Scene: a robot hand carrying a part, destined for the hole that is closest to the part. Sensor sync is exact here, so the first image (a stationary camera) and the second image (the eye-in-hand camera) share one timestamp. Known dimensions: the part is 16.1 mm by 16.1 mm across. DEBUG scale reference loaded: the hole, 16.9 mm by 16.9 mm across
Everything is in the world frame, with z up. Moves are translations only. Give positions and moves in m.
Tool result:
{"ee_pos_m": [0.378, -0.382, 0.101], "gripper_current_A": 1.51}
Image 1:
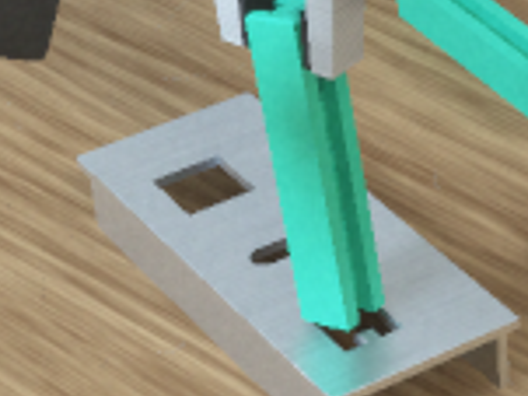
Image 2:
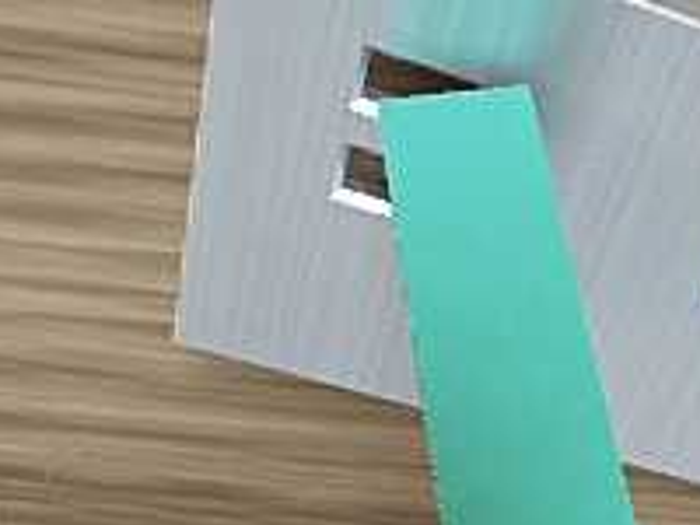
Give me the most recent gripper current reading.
1.51 A
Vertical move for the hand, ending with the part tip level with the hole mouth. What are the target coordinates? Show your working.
Now at [0.378, -0.382, 0.101]
Move by [0.000, 0.000, -0.002]
x: 0.378 + 0.000 = 0.378
y: -0.382 + 0.000 = -0.382
z: 0.101 - 0.002 = 0.099
=> [0.378, -0.382, 0.099]
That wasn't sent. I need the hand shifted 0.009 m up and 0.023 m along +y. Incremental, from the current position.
[0.000, 0.023, 0.009]
